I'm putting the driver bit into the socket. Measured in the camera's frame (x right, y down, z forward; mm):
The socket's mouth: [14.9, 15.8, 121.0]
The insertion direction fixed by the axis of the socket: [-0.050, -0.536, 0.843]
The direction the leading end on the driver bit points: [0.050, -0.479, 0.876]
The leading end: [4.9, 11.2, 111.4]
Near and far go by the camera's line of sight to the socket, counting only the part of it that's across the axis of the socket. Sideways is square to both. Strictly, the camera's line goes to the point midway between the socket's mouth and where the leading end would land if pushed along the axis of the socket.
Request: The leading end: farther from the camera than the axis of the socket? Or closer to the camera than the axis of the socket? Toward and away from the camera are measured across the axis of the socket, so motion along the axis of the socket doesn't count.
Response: Closer
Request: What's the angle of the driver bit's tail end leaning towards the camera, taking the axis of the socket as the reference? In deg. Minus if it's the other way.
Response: 5
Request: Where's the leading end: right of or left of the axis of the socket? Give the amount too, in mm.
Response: 8.3 mm left
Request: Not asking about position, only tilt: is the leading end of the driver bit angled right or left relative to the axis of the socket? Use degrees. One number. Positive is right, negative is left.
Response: 5
